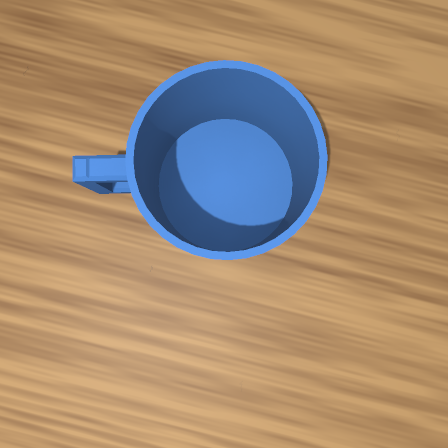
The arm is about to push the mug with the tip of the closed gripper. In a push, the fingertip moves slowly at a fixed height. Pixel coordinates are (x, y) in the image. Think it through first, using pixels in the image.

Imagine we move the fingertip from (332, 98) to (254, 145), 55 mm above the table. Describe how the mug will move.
Center of mass: (215, 177)
The line of the push goes through the center of mass.
That leaves almost no lever to turn it.
Answer: It slides along with almost no turn.
